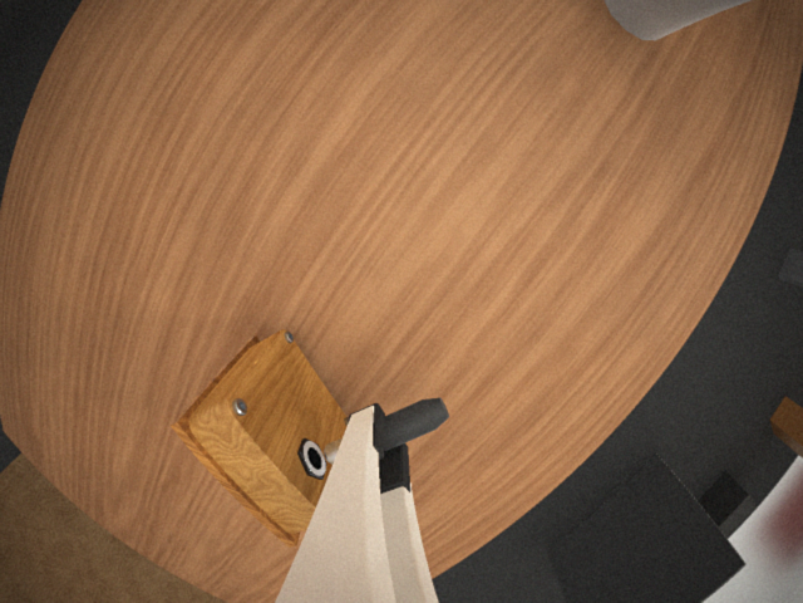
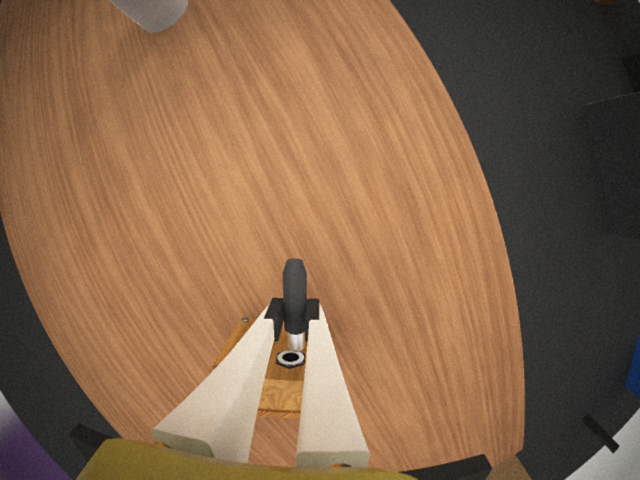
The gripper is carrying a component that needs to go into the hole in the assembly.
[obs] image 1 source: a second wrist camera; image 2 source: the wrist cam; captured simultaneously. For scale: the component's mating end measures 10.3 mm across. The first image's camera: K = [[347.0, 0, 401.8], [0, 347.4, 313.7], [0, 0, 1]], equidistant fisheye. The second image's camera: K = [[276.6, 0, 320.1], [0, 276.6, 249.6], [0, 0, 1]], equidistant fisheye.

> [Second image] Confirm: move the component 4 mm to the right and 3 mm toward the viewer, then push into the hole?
No. That move goes the wrong way. Move the component 4 mm to the left and 3 mm toward the viewer. Then push it straight in.
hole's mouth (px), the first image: [314, 458]
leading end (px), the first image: [328, 455]
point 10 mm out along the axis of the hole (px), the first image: [333, 451]
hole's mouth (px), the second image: [290, 357]
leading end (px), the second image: [296, 348]
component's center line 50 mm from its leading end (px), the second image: [294, 269]
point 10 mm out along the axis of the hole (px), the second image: [290, 343]
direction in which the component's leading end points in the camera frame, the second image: [-0.01, 0.98, 0.20]
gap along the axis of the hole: 5 mm
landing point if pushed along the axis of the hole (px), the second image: [296, 354]
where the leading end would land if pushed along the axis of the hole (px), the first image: [320, 459]
